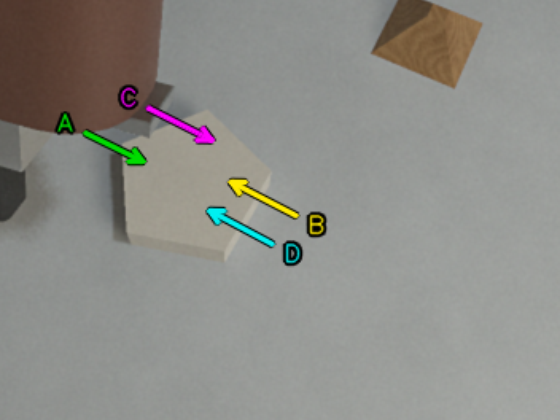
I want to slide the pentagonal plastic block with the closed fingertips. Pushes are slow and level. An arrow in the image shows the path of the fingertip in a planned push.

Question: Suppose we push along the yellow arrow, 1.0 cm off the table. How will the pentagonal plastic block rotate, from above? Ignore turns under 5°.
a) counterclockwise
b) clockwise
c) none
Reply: a
